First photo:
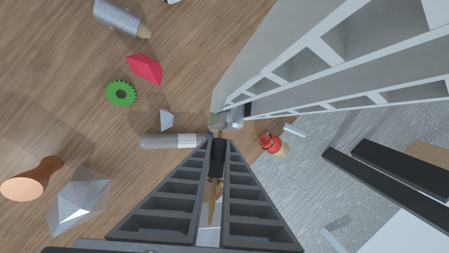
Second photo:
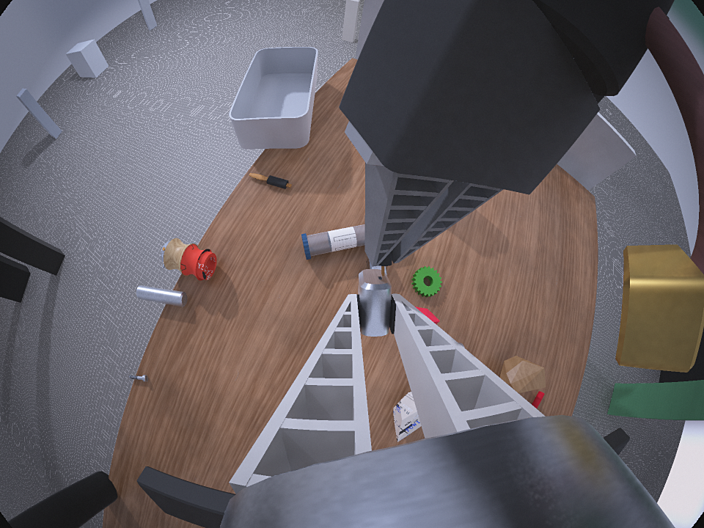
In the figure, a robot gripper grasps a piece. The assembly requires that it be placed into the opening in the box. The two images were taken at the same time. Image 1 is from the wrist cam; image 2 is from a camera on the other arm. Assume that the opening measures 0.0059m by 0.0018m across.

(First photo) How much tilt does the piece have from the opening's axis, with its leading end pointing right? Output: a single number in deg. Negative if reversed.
0.3
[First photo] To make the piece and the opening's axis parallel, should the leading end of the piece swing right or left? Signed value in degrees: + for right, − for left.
-0.3
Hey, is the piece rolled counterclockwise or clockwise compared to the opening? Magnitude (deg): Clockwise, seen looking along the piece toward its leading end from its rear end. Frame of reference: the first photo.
Unclear from this view: probably between 18.0 degrees clockwise and 22.0 degrees counterclockwise. A closer look or another angle would help.
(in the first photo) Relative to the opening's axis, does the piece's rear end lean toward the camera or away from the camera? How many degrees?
Away, 1.1 degrees
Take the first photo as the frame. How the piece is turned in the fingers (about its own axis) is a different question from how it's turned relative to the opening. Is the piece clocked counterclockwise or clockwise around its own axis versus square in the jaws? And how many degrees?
Can't tell exactly from this view: probably between 46.0 degrees clockwise and 6.0 degrees clockwise. I'd look again from closer, or from another side.
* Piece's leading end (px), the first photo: (220, 129)
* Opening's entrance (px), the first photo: (223, 128)
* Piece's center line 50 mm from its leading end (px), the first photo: (212, 200)
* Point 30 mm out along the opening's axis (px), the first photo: (218, 169)
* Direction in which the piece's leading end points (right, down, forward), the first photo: [0.10, -0.97, 0.20]
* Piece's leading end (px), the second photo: (382, 275)
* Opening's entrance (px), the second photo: (380, 277)
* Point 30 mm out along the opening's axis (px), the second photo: (381, 224)
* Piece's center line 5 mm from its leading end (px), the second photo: (383, 266)
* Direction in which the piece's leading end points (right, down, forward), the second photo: [0.00, 0.97, 0.23]
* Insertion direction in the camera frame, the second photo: [0.00, 0.97, 0.25]
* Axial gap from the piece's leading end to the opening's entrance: 1 mm
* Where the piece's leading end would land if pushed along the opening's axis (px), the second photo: (382, 277)
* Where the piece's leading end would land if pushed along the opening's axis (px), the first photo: (220, 128)
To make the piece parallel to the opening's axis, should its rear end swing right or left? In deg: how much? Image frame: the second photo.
Right, 0.4 degrees
